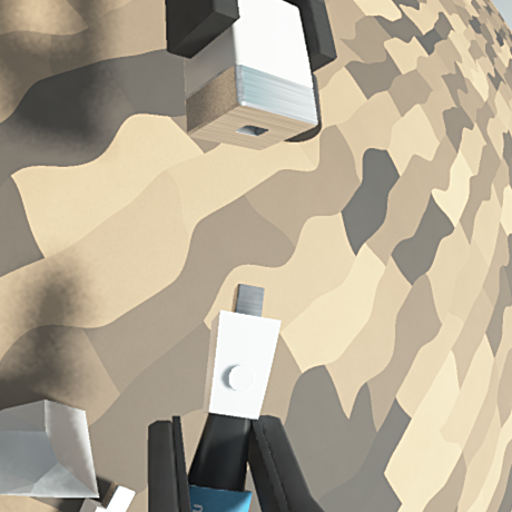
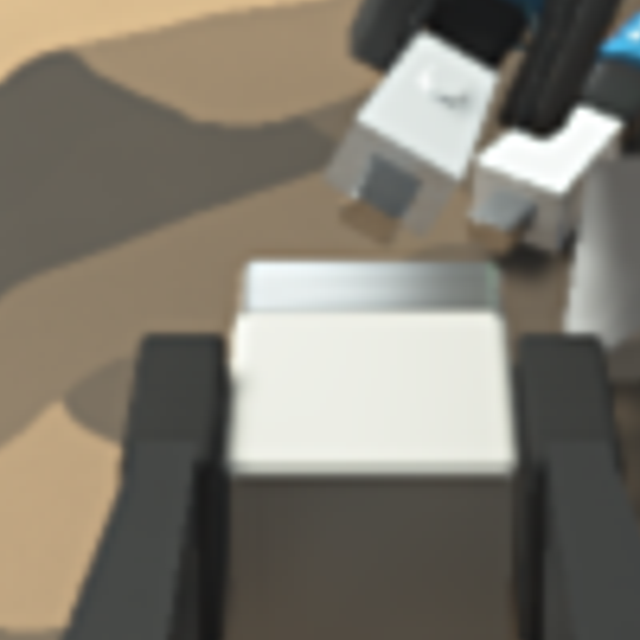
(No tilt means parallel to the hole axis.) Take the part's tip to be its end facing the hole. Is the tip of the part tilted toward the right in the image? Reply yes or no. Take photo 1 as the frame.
yes
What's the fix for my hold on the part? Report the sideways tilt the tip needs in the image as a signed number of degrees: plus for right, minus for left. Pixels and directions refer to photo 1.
-8°
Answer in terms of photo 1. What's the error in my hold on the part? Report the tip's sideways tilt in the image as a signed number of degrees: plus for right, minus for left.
8°
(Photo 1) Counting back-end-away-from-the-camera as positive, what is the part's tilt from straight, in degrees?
-19 degrees
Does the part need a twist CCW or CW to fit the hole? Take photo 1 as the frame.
It needs a 26° twist CW.
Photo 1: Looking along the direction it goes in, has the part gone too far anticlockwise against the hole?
Yes
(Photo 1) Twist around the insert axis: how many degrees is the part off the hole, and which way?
26°, counterclockwise
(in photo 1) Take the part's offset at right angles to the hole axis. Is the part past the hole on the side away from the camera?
Yes
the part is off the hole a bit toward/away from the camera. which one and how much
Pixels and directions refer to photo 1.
away, 2 mm
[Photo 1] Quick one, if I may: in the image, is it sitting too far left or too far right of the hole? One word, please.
left
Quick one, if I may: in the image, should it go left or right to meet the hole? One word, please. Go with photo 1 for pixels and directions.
right
